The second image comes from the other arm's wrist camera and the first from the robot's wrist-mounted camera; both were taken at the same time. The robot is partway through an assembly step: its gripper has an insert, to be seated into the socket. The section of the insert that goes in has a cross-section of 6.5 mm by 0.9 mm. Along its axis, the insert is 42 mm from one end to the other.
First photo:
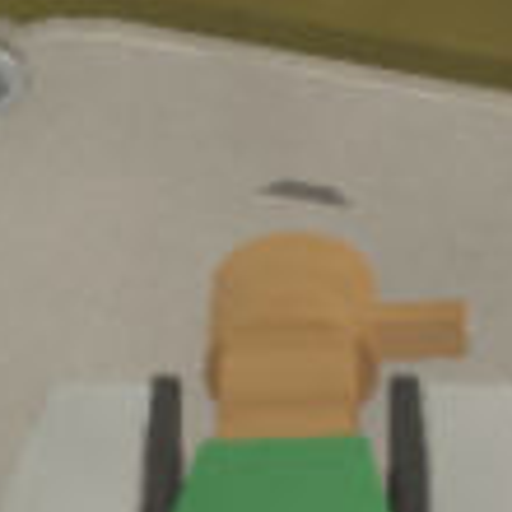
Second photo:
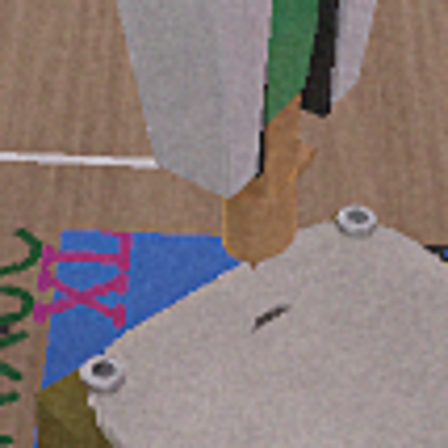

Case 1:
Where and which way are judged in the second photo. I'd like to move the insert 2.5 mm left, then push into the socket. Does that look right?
No. That move goes the wrong way. Tilt the insert's rear end 4 degrees right, pivoting on its leading end. Roll it 16 degrees clockwise, as seen from its rear end. Shift the insert 2.5 mm right. Then slide it straight in.
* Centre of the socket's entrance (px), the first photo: [307, 192]
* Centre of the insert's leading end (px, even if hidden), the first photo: [295, 253]
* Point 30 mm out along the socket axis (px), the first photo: [316, 422]
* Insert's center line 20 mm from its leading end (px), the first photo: [290, 403]
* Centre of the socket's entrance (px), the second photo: [270, 315]
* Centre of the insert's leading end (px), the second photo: [259, 257]
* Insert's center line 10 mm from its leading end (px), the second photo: [259, 206]
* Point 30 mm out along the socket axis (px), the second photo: [285, 165]
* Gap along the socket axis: 12.0 mm
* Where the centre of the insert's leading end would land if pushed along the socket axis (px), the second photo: [254, 313]
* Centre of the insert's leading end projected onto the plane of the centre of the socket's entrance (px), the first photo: [292, 171]

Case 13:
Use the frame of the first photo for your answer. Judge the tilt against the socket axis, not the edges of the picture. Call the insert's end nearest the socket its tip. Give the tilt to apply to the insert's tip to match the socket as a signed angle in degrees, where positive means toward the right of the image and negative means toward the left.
-2°

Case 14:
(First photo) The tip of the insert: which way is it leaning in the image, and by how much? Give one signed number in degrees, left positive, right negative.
-2°
